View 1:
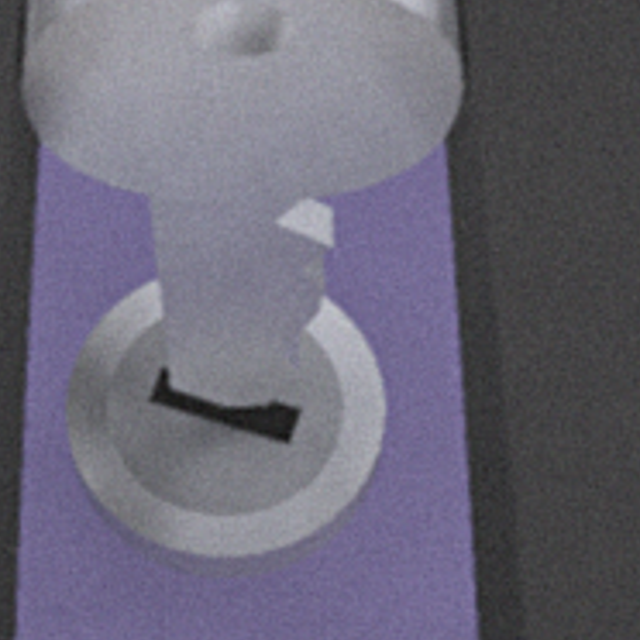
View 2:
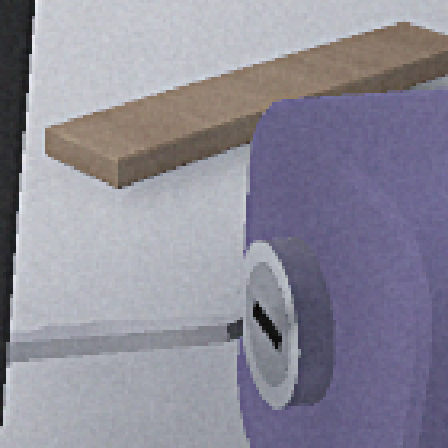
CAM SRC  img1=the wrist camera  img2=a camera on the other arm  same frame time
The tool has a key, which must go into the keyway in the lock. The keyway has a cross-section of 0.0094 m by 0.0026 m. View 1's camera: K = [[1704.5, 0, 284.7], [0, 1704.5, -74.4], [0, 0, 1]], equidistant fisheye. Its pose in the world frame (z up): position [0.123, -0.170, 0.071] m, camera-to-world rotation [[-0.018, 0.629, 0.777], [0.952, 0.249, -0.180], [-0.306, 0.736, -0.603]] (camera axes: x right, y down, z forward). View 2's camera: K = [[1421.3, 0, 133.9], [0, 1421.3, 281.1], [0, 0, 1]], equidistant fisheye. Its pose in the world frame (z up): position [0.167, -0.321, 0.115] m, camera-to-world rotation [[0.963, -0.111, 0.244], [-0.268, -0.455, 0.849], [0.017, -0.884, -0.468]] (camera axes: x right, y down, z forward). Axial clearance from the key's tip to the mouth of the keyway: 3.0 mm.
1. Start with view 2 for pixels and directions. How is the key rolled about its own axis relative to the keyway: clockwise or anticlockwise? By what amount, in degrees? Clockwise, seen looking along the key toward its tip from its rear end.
19 degrees anticlockwise
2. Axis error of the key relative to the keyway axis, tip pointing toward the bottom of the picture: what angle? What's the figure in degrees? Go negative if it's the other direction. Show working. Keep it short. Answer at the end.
Tip at [239, 324]
20 mm back along its center line: [75, 339]
If it were straight, that would be at [75, 345]
The difference has a component of 6.2 px toward the top of the picture
At about 8.69 px/mm, that's 6.2 / 8.69 = 0.7 mm
Its rear end leans asin(0.7 / 20) = 2° that way, so its tip points toward the bottom of the picture
=> +2
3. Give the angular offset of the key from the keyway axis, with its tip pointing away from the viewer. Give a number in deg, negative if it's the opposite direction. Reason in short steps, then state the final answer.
Tip at [239, 324]
20 mm back along its center line: [75, 339]
If it were straight, that would be at [75, 345]
The difference has a component of 0.4 px toward the viewer
At about 1.73 px/mm, that's 0.4 / 1.73 = 0.2 mm
Its rear end leans asin(0.2 / 20) = 1° that way, so its tip points away from the viewer
=> +1
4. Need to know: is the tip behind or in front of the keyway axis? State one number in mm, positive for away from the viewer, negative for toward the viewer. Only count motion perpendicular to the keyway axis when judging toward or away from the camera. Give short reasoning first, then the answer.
View 2: tip at [239, 324], keyway at [267, 325]
View 1: tip at [246, 389], keyway at [225, 405]
Let g be the gap along the axis, d the offset away from view 2's camera, and s the offset downward in view 2
s ≈ -0.4 mm
In view 2 it looks 3.2 mm out along the axis: 0.94 g + 0.33 d = 3.2
In view 1 it looks 1.3 mm across the axis (right is positive): 0.98 d - 0.19 s = 1.3
Solving: g = 3.0 mm, d = 1.2 mm
=> +1.2
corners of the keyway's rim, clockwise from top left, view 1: [162, 366], [302, 409], [289, 445], [147, 401]
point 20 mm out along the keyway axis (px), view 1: [220, 258]
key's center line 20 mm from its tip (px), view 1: [244, 246]
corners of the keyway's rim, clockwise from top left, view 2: [254, 296], [281, 334], [280, 354], [253, 315]
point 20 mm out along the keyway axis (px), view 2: [103, 345]
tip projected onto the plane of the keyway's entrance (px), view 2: [263, 321]
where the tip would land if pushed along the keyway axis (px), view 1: [246, 407]
